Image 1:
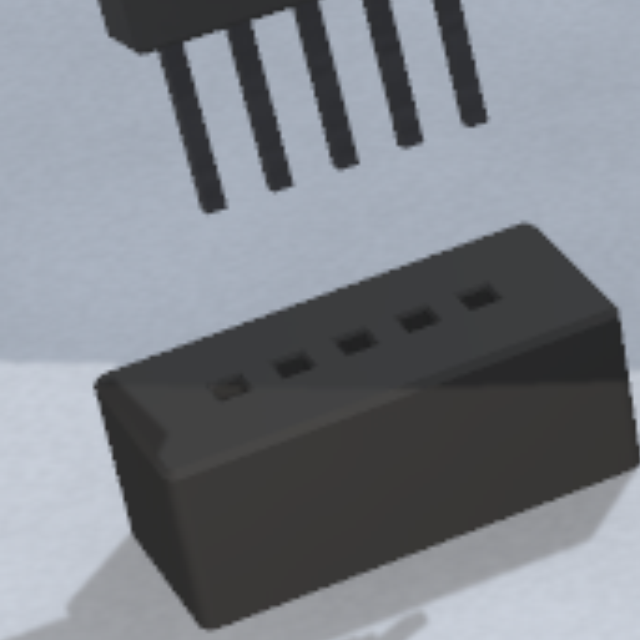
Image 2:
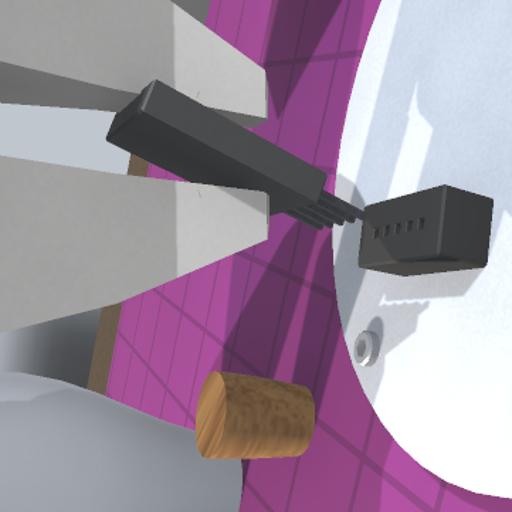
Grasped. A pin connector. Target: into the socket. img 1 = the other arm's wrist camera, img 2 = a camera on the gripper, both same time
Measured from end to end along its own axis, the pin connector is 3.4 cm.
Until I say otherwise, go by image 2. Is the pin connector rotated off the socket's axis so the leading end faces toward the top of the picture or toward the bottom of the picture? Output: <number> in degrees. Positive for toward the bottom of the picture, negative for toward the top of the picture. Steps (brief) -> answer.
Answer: Leading end at (342, 222)
30 mm back along its center line: (158, 127)
If it were straight, that would be at (144, 175)
The difference has a component of 50.8 px toward the top of the picture
At about 7.53 px/mm, that's 50.8 / 7.53 = 6.7 mm
Its rear end leans asin(6.7 / 30) = 13° that way, so its leading end points toward the bottom of the picture
Answer: 13
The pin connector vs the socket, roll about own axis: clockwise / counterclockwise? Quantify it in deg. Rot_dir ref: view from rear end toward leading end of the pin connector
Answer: 0°
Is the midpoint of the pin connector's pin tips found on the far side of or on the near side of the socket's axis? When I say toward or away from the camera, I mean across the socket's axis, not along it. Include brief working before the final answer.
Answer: Image 2: leading end at (342, 222), socket at (397, 228)
Image 1: leading end at (346, 165), socket at (355, 341)
Let g be the gap along the axis, d the offset away from image 2's camera, and s the offset downward in image 2
s ≈ 1.1 mm
In image 2 it looks 8.5 mm out along the axis: 0.87 g + 0.5 d = 8.5
In image 1 it looks 1.3 mm across the axis (right is positive): -1.0 d + 0.07 s = 1.3
Solving: g = 10.5 mm, d = -1.2 mm
Answer: near side
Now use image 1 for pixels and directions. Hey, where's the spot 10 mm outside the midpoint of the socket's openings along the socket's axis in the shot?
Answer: (319, 169)
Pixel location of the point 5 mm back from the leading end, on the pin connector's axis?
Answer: (321, 66)
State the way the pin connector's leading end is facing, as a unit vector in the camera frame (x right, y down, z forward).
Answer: [0.19, 0.85, 0.49]
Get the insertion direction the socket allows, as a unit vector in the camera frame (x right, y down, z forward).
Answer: [0.11, 0.74, 0.67]
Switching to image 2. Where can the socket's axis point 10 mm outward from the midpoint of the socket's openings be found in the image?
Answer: (343, 215)
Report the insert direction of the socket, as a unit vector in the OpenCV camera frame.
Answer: [0.81, 0.12, 0.57]
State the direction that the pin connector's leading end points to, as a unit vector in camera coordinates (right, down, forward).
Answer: [0.76, 0.34, 0.55]
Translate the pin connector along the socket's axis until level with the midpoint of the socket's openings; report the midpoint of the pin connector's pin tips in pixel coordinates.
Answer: (399, 236)
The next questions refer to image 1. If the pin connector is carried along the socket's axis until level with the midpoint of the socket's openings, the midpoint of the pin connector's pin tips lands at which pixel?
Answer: (382, 347)
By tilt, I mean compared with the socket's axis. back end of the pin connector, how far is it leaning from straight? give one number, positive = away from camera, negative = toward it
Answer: +13°
